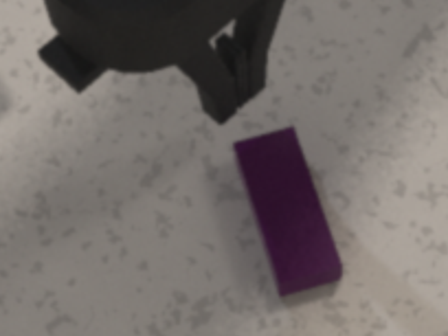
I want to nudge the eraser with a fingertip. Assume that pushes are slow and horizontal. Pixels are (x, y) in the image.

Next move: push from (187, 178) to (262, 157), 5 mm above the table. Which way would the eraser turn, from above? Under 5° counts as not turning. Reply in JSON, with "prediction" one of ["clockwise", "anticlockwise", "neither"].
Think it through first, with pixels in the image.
In the image, it goes mostly right.
The center of mass is at (286, 210).
The push's line passes above the center of mass.
Pushing right, above the center of mass, turns it clockwise.
Answer: {"prediction": "clockwise"}
